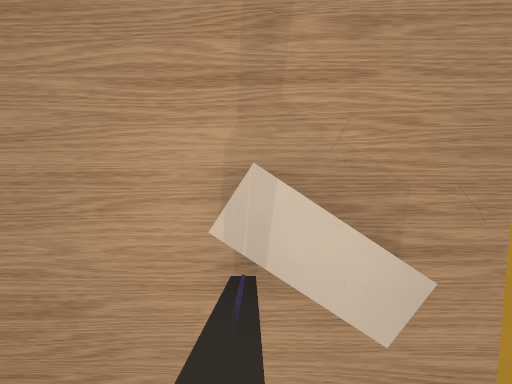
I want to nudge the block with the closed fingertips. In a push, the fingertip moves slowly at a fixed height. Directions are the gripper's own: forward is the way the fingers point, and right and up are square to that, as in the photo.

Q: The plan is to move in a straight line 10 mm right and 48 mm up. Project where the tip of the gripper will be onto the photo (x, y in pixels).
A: [261, 203]

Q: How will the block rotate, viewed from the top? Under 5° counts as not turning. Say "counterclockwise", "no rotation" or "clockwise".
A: clockwise

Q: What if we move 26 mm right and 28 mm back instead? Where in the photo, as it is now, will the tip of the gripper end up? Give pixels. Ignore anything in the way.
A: [298, 323]

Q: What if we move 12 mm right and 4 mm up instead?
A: [263, 278]
